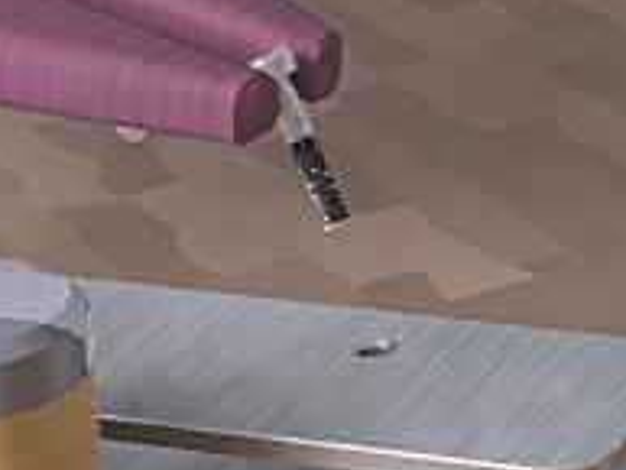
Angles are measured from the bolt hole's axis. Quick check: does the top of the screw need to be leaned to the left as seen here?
No.
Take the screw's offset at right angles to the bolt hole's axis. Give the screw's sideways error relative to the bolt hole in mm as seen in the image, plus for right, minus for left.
-3.7 mm
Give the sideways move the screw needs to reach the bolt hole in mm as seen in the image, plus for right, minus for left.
+3.7 mm
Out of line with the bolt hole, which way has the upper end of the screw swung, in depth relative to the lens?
Away from the lens
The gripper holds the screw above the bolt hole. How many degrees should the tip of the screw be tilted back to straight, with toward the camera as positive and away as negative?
-12.1°
